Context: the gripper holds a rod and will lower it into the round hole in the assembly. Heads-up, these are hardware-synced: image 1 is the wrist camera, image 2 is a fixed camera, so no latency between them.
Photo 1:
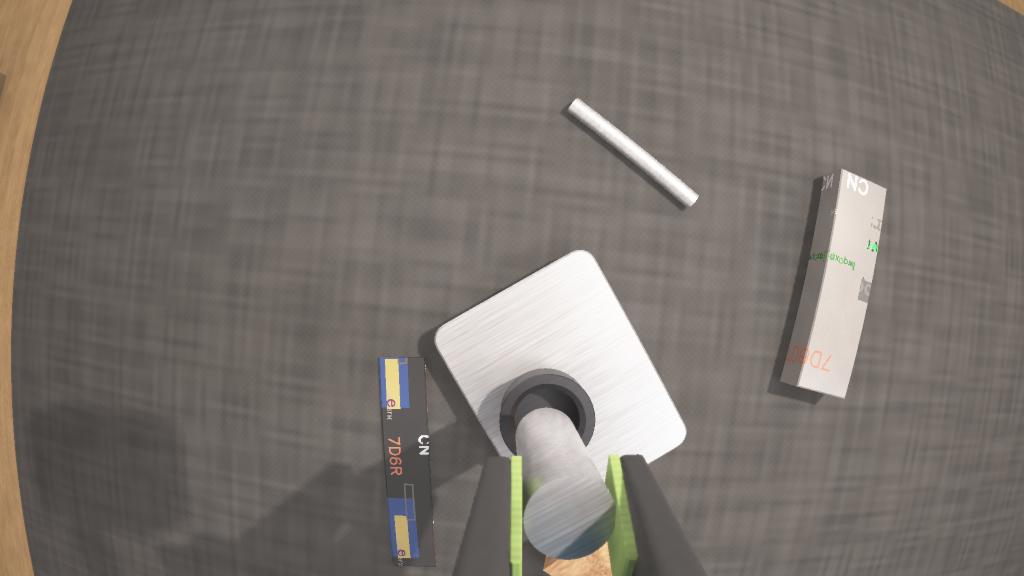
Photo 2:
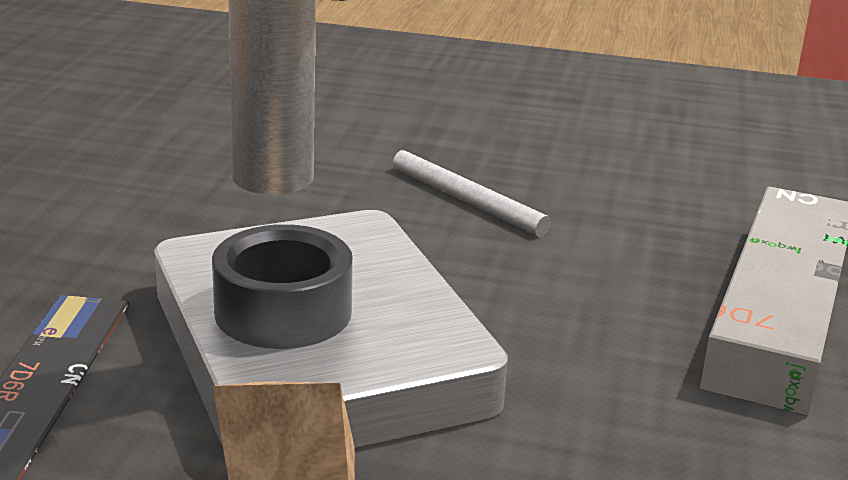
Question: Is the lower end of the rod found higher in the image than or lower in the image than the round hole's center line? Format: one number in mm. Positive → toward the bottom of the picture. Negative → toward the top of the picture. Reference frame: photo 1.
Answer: 0.2

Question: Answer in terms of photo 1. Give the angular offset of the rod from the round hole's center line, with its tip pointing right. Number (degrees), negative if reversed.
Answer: -1

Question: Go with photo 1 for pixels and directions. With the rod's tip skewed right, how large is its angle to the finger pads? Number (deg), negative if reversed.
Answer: -2
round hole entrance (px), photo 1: (547, 421)
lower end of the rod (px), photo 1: (545, 436)
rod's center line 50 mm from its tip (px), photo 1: (562, 491)
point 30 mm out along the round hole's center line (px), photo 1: (553, 442)
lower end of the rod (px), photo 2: (273, 176)
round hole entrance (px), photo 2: (282, 255)
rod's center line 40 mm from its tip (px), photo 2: (272, 19)
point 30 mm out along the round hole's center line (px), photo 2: (281, 146)
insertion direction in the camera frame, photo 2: [-0.04, 0.88, 0.47]
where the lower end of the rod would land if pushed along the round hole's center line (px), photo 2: (274, 255)
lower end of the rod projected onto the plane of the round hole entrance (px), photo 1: (542, 422)

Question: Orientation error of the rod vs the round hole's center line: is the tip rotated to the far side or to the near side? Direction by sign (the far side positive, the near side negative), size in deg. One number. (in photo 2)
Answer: 1
